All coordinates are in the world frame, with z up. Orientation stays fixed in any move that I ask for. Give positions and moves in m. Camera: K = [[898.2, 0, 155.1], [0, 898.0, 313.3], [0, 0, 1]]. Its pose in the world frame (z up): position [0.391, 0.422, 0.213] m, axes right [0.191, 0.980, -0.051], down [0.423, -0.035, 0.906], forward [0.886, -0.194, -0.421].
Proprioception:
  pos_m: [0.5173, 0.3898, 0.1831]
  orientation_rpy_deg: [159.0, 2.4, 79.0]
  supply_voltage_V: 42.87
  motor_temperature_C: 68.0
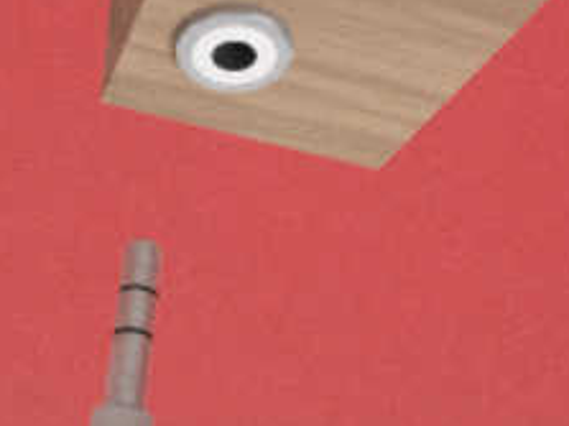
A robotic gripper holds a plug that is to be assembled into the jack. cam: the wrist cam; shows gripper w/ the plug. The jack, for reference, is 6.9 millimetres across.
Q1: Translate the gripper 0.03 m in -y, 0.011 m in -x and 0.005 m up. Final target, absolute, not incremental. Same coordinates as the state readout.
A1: [0.5063, 0.3598, 0.1881]
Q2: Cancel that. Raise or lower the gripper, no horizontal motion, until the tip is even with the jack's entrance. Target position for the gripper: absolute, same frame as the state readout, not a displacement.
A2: [0.5173, 0.3898, 0.1660]
